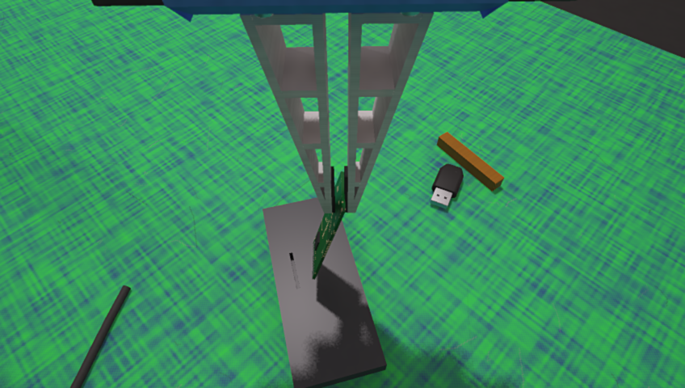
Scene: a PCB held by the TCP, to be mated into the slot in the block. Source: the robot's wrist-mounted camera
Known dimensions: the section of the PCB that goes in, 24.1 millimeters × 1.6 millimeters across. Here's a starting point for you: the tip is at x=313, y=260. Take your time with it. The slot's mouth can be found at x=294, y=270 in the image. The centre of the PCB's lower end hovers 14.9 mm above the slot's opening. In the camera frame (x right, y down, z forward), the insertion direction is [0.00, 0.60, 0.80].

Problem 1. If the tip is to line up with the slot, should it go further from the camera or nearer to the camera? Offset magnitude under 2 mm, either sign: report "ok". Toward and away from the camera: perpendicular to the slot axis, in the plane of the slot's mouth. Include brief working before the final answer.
Tip at x=313, y=260, slot at x=294, y=270
Gap along the axis ≈ 14.9 mm
Pushed straight in, it lands at x=315, y=272
Its miss has a component of 6.1 px nearer to the camera
Scale that way ≈ 1.5 px/mm
Offset = 6.1 / 1.5 = 4.1 mm
Final answer: Further
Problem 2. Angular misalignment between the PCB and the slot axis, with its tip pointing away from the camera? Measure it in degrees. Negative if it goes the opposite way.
0
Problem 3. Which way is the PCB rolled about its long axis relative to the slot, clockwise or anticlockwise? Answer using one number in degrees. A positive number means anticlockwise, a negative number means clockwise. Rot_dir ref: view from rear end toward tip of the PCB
-14
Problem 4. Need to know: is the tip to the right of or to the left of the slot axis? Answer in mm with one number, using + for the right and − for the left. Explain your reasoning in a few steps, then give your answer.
Tip at x=313, y=260, slot at x=294, y=270
Gap along the axis ≈ 14.9 mm
Pushed straight in, it lands at x=315, y=272
Its miss has a component of 20.3 px to the right
Scale that way ≈ 1.68 px/mm
Offset = 20.3 / 1.68 = 12.1 mm
Final answer: 12.1
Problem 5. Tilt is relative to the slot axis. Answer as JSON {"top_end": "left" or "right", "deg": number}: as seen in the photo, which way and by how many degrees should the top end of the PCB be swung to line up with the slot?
{"top_end": "left", "deg": 16}
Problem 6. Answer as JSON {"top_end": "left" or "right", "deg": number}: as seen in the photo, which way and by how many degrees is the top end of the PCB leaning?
{"top_end": "right", "deg": 16}
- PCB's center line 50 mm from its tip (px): x=335, y=208
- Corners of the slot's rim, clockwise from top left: x=289, y=253, x=292, y=252, x=300, y=288, x=296, y=289
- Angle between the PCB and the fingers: 16°
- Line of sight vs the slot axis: 27°
